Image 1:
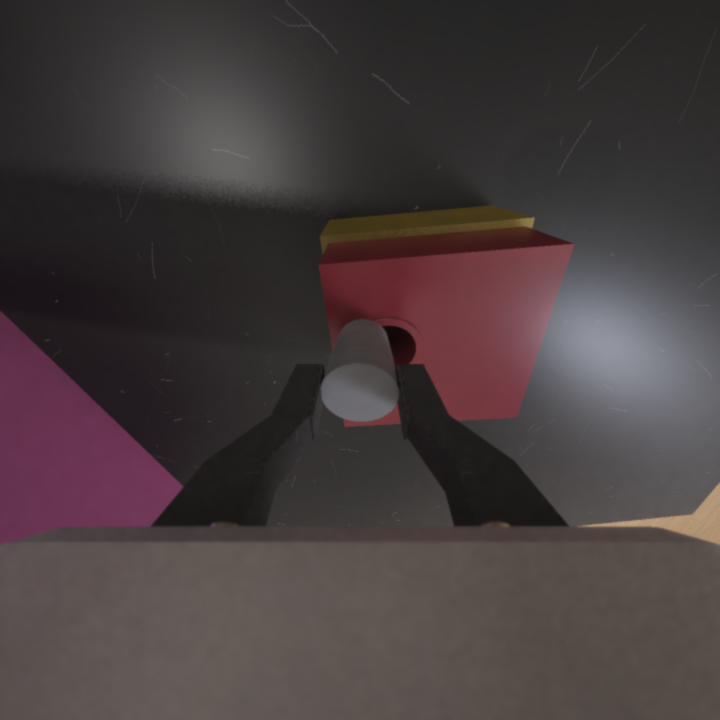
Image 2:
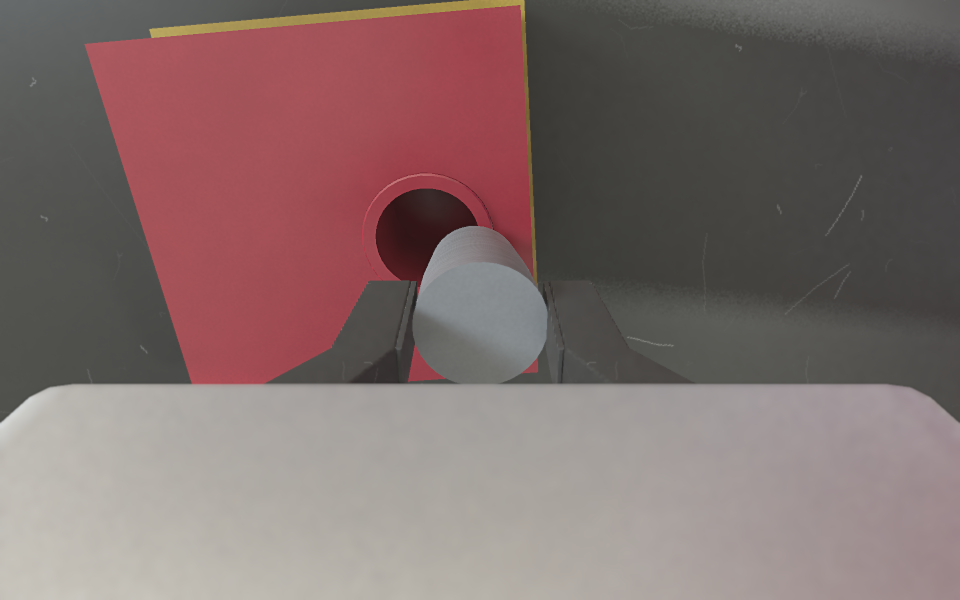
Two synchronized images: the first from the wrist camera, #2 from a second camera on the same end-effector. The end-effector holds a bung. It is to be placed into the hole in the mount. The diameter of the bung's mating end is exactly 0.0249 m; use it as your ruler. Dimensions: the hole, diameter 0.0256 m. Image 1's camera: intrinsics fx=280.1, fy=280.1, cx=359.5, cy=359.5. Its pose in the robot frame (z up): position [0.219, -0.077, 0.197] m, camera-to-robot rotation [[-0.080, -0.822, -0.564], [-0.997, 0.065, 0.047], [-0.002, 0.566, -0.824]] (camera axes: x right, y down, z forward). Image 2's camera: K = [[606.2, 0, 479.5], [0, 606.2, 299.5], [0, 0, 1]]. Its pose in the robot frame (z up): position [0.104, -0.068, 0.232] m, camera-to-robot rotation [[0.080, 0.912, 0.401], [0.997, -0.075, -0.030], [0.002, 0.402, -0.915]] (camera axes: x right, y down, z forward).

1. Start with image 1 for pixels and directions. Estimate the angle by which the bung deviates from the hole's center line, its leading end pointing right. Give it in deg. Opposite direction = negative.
3
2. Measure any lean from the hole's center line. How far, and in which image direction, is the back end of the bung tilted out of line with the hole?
3° to the left
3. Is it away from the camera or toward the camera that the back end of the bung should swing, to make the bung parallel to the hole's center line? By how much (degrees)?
toward, 1°
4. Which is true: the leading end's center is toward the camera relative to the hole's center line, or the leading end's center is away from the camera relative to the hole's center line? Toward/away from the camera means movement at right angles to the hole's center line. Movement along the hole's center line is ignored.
toward
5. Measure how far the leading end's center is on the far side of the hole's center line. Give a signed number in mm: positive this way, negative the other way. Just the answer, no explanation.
-8
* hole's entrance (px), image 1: x=387, y=350
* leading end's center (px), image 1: x=363, y=341
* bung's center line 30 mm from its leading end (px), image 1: x=360, y=386
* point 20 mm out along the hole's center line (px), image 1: x=391, y=377
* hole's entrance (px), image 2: x=427, y=239
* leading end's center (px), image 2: x=474, y=268
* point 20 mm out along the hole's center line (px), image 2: x=420, y=269
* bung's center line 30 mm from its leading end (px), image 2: x=479, y=317
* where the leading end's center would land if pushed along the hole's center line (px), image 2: x=474, y=264
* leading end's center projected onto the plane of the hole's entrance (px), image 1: x=363, y=338
